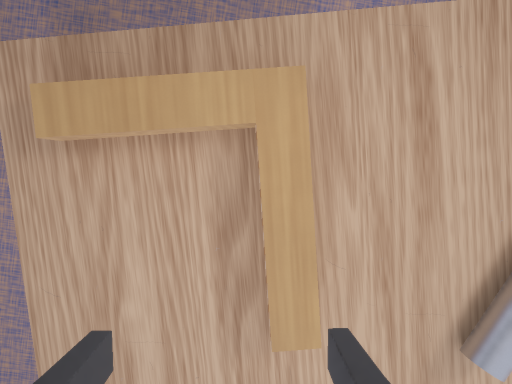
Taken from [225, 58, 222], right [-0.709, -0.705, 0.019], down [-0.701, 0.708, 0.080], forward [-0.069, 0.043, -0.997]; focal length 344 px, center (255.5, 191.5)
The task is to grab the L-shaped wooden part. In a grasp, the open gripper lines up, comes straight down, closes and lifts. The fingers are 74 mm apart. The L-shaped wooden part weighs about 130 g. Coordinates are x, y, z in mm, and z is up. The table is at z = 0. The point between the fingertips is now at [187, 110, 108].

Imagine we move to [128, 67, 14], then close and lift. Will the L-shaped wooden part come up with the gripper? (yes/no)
no

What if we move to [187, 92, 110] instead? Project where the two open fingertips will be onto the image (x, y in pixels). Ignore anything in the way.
[147, 317] and [365, 315]

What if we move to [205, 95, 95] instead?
[118, 273] and [315, 272]

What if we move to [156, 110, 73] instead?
[195, 355] and [358, 353]

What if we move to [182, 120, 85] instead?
[128, 345] and [306, 343]

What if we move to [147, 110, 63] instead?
[212, 356] and [364, 354]
